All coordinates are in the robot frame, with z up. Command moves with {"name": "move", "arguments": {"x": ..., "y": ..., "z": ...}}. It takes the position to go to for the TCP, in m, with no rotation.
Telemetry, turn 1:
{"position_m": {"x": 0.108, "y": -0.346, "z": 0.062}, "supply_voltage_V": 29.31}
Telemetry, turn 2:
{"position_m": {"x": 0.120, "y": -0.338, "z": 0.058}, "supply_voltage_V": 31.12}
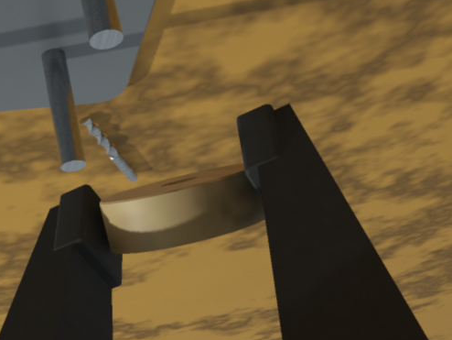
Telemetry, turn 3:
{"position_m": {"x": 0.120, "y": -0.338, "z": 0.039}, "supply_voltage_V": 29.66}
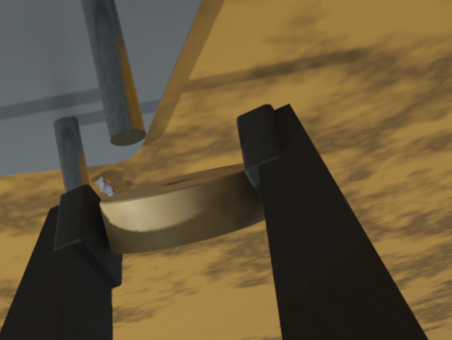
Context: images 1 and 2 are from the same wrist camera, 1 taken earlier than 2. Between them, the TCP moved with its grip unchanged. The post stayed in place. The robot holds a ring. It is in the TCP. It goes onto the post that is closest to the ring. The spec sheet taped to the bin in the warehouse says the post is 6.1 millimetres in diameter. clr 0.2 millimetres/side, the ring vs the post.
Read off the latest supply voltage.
29.66 V
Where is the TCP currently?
{"x": 0.120, "y": -0.338, "z": 0.039}
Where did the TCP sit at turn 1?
{"x": 0.108, "y": -0.346, "z": 0.062}
